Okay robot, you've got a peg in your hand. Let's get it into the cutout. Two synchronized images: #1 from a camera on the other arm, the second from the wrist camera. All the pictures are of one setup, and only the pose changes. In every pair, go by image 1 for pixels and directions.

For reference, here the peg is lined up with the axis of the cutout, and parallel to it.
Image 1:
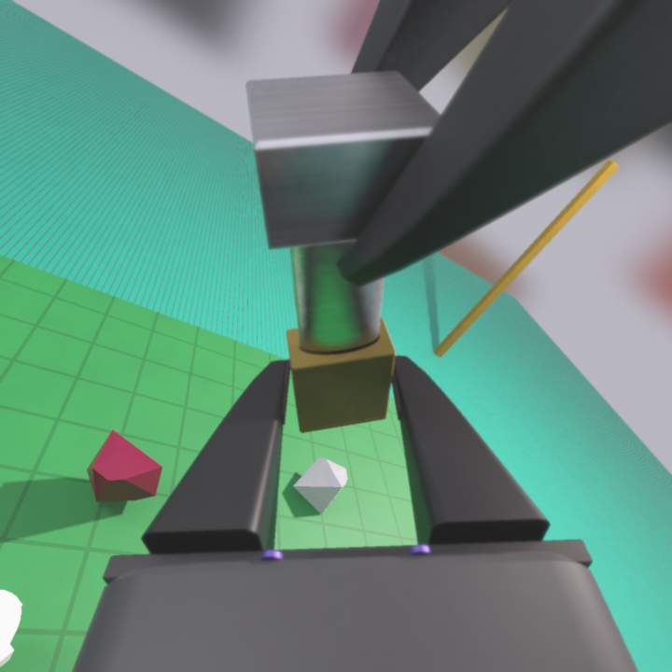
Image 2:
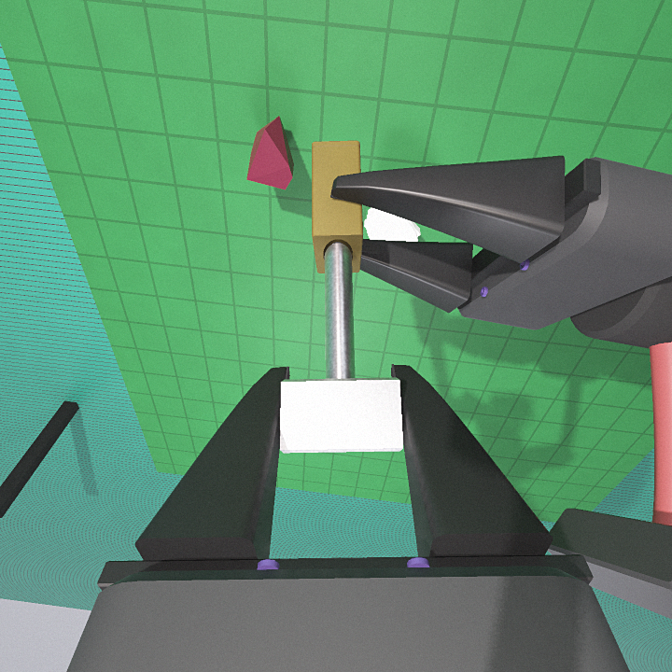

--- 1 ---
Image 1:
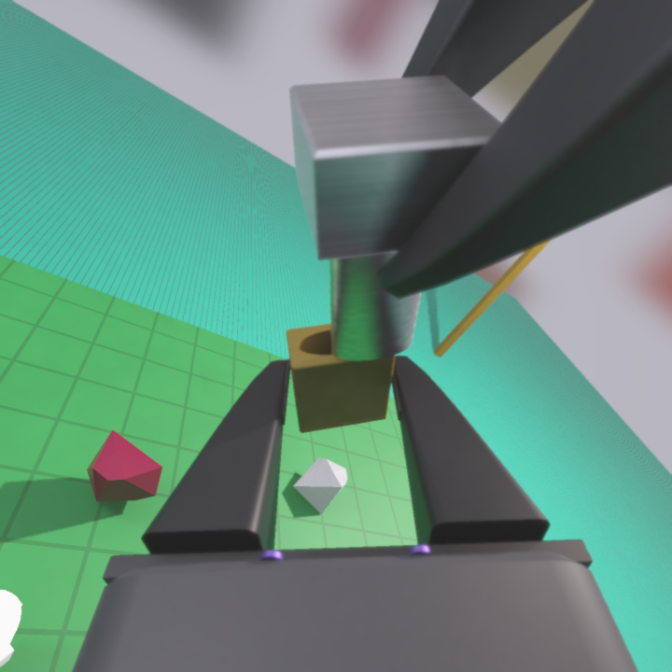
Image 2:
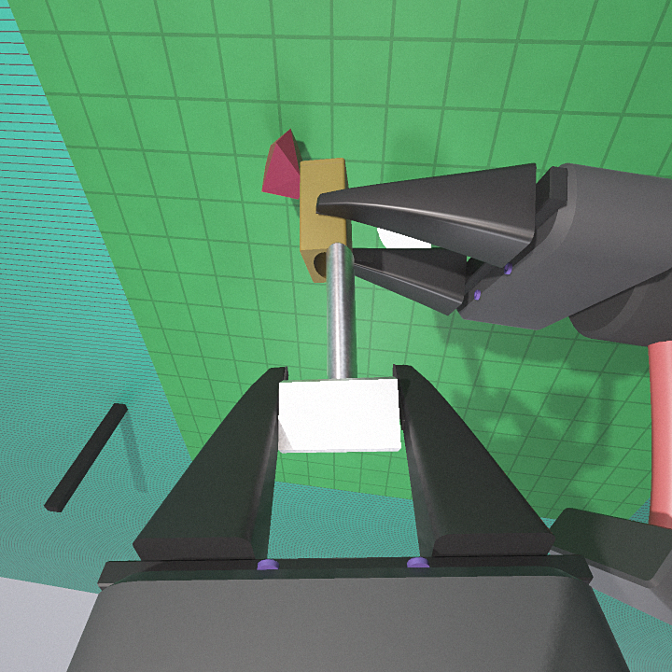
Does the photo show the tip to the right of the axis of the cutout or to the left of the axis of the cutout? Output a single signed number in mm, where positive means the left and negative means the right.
-11.7

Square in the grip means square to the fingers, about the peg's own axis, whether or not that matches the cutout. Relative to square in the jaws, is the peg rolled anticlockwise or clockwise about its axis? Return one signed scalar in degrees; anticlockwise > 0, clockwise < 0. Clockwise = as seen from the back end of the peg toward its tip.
5

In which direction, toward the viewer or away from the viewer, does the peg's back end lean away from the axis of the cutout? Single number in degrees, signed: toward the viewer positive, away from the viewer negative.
0

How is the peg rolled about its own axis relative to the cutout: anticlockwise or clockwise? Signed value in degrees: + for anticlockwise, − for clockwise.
0

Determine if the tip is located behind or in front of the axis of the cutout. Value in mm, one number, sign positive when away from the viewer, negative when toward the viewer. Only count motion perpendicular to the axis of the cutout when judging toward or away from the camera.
-3.6

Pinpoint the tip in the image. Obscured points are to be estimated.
(371, 349)

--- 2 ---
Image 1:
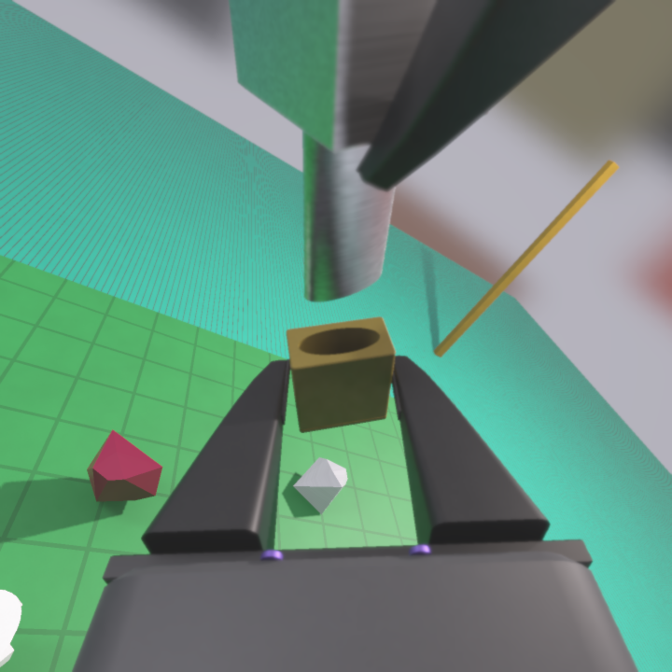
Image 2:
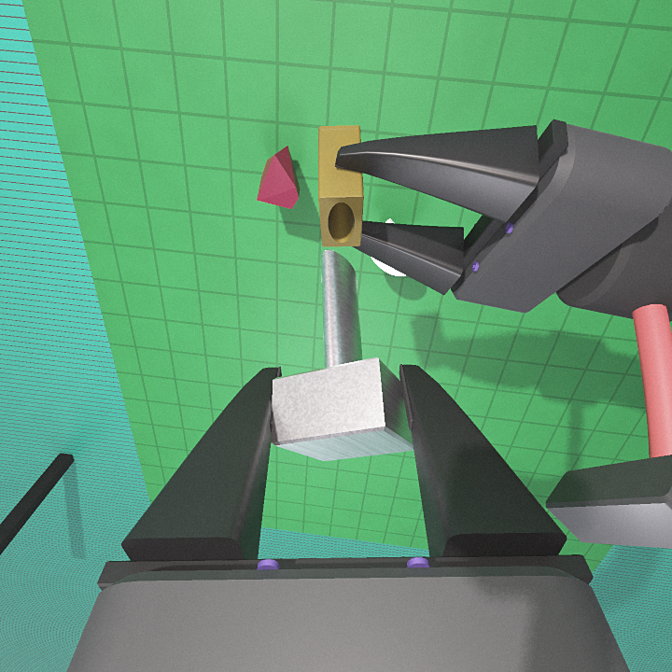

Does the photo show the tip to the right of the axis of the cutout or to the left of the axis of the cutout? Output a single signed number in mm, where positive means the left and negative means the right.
-1.5

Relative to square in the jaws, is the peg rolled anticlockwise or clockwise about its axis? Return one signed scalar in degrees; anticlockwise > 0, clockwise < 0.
23

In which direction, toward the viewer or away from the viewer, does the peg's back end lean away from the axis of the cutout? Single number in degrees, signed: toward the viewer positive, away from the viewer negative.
1

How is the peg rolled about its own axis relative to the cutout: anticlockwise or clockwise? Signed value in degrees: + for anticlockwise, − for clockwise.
23

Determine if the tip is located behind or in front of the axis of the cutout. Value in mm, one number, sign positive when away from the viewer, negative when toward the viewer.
1.6

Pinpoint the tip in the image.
(343, 286)

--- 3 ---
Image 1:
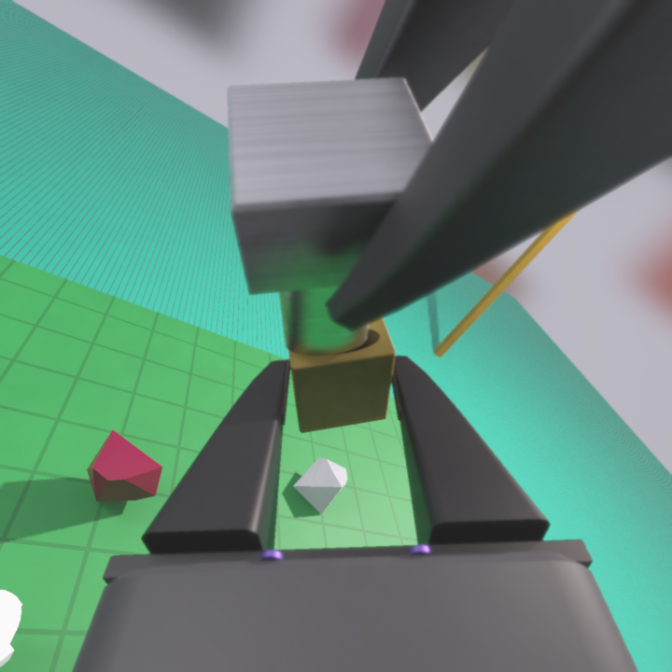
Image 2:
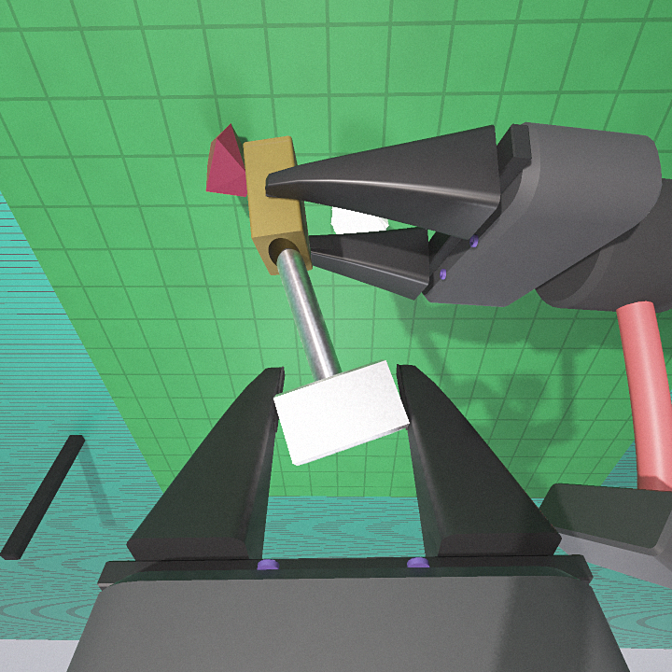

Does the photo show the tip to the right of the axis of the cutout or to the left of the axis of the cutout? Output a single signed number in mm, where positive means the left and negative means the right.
4.7

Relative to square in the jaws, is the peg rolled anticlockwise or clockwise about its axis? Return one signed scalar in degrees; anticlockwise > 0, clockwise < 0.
0

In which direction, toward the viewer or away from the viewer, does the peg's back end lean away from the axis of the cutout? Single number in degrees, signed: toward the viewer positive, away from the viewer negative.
11

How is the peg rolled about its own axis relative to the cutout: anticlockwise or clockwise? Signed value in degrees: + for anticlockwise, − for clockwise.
-2

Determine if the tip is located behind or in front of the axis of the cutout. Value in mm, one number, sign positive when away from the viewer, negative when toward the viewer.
-2.0

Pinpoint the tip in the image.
(326, 342)

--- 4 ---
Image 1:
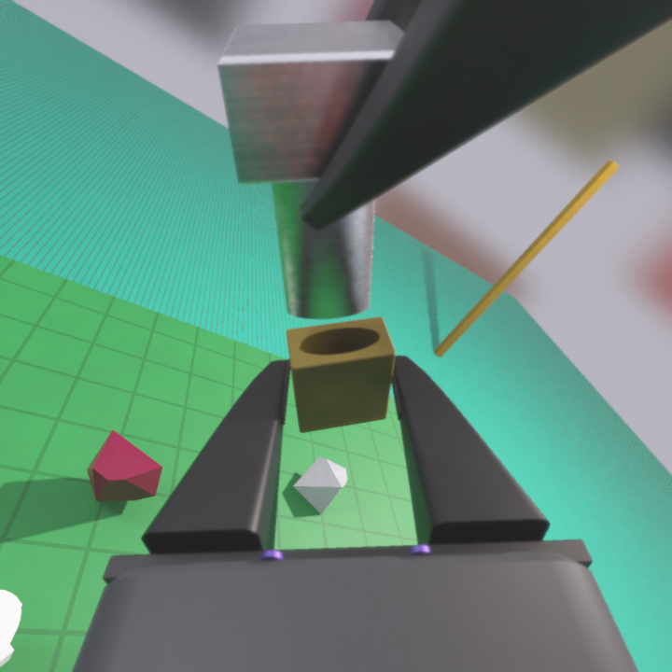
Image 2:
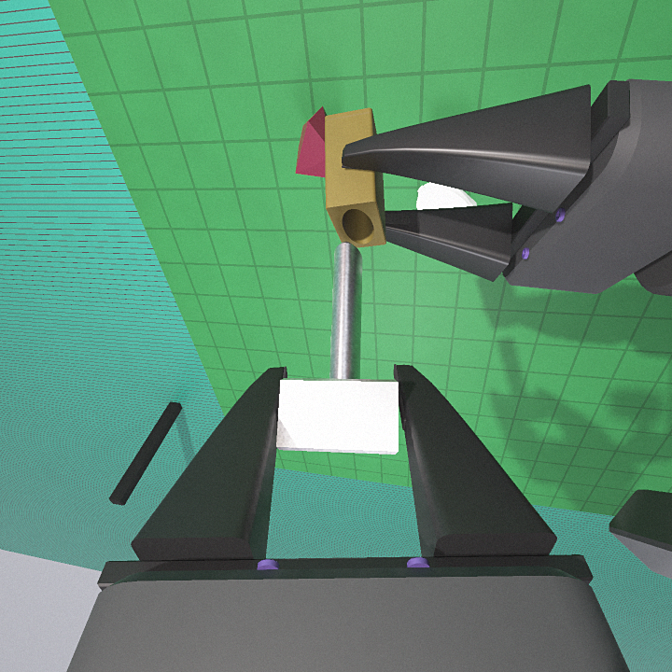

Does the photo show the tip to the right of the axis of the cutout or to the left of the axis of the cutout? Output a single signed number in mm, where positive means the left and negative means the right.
3.7

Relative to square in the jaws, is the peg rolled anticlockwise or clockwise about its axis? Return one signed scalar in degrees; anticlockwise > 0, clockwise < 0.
6

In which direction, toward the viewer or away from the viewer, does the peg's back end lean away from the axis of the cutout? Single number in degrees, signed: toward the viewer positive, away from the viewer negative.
-3

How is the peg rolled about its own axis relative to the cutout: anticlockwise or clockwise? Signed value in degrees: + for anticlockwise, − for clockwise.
-5

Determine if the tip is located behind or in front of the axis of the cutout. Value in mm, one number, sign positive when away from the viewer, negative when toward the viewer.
4.4

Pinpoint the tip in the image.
(328, 310)
